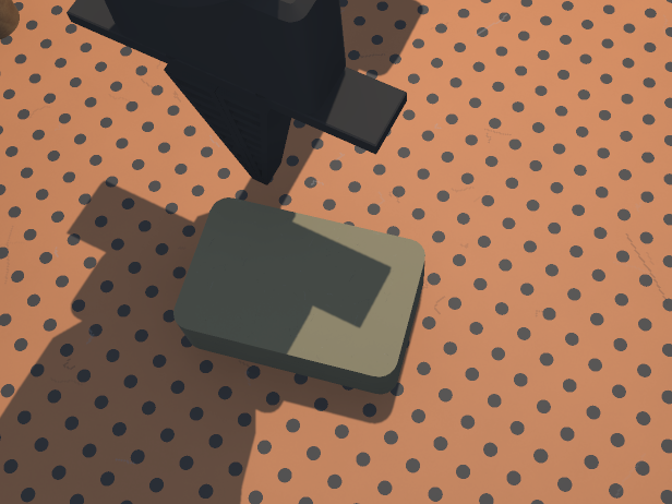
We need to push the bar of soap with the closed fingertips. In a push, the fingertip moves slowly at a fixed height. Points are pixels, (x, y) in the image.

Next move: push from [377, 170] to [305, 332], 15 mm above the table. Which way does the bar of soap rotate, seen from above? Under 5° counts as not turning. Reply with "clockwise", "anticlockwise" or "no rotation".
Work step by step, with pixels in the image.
In the image, it goes mostly down.
The center of mass is at [303, 295].
The push's line passes right of the center of mass.
Pushing down, right of the center of mass, turns it clockwise.
Answer: clockwise
